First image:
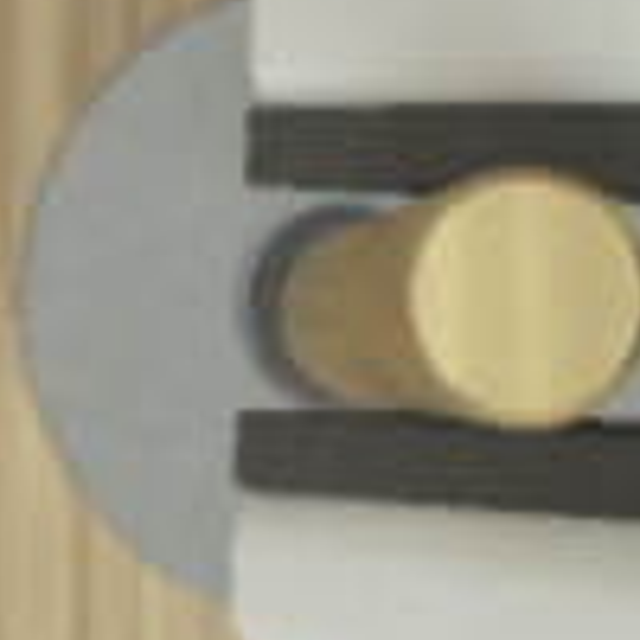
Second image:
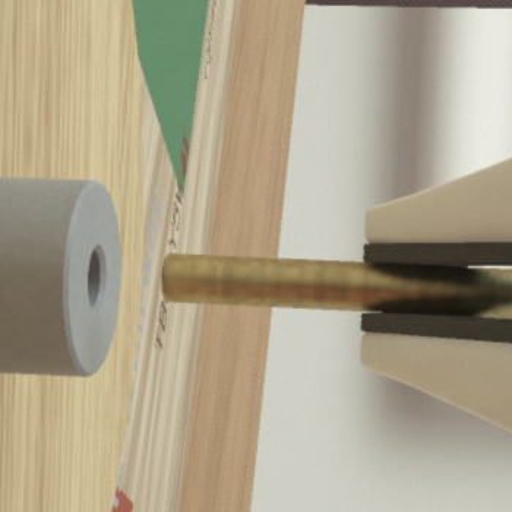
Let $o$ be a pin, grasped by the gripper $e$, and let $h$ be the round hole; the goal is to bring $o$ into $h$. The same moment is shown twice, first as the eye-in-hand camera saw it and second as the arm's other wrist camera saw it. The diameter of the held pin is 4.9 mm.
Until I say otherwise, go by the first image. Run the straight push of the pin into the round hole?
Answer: Yes. It's lined up and straight, so slide it straight in.
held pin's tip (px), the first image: (367, 313)
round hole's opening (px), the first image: (348, 300)
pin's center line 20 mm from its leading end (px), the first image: (432, 307)
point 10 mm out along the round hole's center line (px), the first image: (377, 298)
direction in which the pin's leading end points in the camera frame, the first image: [0.02, 0.02, 1.00]
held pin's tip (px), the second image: (165, 277)
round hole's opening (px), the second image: (97, 278)
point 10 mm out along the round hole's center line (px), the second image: (195, 282)
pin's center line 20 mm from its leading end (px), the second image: (365, 286)
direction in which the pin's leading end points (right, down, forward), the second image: [-1.00, -0.05, 0.07]
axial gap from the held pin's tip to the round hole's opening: 7.0 mm
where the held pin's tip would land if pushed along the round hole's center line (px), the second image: (97, 274)
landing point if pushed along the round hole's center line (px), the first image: (347, 313)
